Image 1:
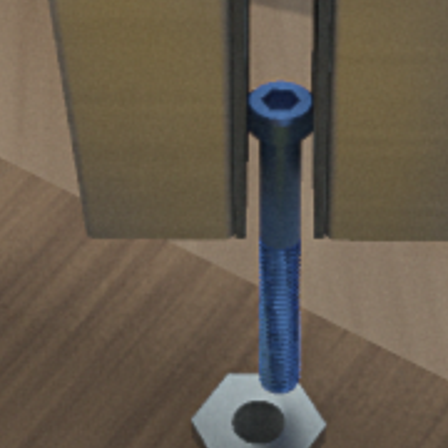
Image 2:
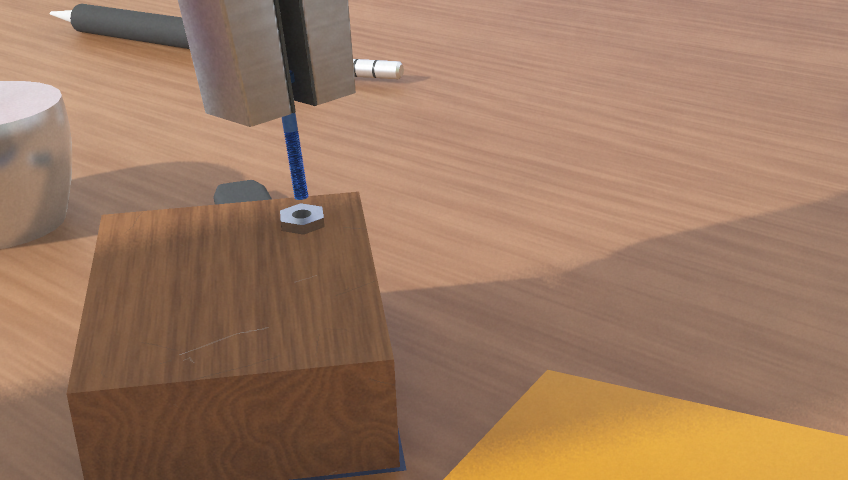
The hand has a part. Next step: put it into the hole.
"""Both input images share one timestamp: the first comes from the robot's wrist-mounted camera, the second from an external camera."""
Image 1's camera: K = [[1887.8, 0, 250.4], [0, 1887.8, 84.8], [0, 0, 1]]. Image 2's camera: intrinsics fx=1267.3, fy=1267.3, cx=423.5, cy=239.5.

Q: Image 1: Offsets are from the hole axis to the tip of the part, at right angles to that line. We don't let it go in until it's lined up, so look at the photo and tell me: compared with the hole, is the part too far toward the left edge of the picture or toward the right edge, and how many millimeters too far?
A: Toward the right edge, 1.6 mm
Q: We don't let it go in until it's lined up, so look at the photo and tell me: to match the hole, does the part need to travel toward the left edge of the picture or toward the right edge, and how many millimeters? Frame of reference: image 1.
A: Toward the left edge, 1.6 mm
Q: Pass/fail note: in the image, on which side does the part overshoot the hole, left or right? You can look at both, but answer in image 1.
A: Right
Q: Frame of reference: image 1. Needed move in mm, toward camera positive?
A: 1.9 mm
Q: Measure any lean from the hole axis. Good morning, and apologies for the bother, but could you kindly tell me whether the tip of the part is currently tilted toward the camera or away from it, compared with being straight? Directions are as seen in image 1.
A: Toward
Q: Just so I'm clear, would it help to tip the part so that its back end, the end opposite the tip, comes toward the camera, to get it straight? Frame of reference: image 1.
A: Yes
